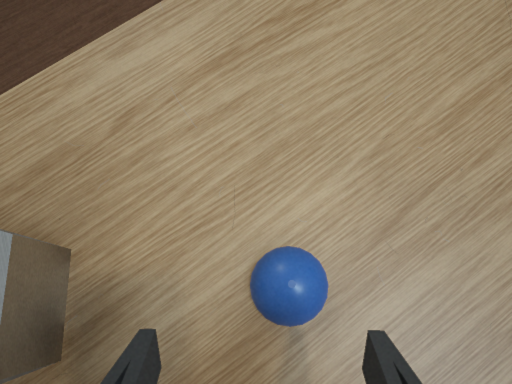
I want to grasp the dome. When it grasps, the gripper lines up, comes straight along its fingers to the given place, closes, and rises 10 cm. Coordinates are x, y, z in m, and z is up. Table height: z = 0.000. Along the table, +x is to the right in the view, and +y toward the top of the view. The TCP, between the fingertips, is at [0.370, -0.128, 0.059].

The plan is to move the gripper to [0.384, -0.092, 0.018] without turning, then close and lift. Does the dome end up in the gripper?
No

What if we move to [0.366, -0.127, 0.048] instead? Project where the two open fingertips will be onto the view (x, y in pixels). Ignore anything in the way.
[155, 338] and [340, 339]

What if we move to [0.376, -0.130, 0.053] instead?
[183, 351] and [378, 353]

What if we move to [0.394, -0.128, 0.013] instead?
[248, 333] and [393, 334]
